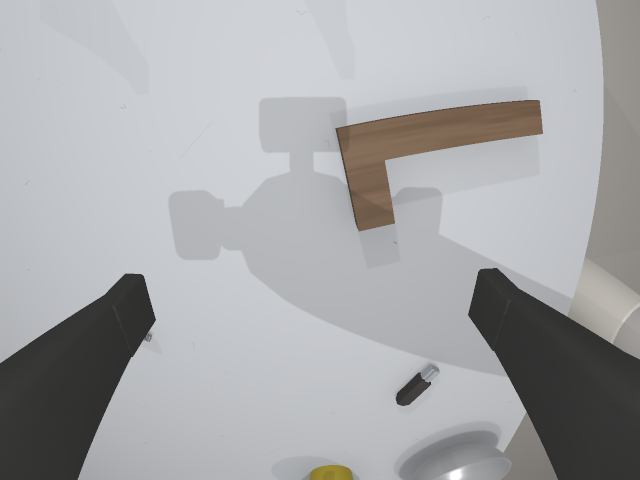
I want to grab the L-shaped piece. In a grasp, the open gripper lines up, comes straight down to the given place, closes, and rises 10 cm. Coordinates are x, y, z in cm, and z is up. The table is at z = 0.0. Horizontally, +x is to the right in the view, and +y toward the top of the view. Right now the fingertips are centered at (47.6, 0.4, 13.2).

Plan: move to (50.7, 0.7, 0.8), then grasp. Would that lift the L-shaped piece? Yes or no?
Yes

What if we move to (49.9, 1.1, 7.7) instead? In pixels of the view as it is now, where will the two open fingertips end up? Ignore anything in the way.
(241, 223) and (466, 221)

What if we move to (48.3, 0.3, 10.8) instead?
(190, 267) and (462, 262)
